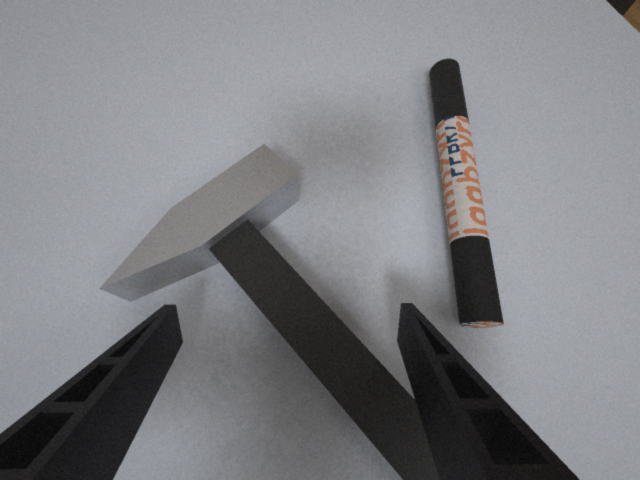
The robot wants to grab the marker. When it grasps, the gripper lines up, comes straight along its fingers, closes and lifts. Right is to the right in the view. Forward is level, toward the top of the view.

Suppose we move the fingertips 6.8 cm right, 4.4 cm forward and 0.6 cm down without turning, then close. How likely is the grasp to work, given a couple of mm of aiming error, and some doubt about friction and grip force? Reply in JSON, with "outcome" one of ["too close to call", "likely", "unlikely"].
{"outcome": "too close to call"}
